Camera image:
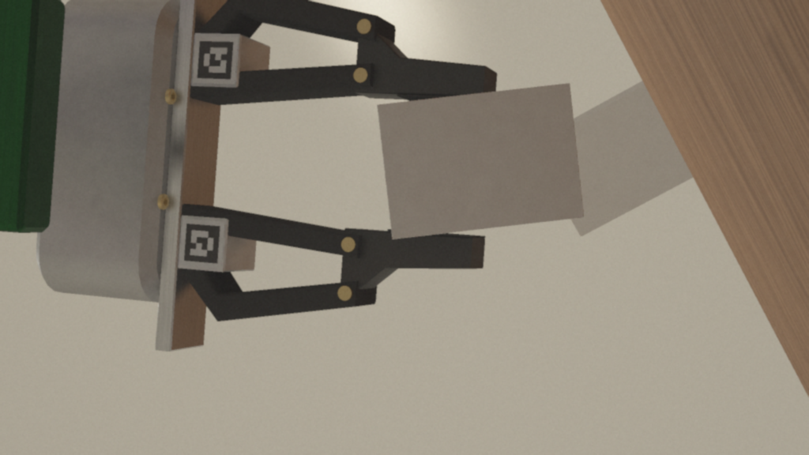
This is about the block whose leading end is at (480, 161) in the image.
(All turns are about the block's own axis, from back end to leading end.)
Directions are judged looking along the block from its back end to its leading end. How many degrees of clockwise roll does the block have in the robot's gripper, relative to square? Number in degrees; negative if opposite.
11

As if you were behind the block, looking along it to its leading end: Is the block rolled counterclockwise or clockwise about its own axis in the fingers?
clockwise

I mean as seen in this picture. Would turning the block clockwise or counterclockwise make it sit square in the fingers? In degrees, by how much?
clockwise, 11°

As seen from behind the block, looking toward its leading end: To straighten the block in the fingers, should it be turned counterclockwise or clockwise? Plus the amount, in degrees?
counterclockwise, 11°
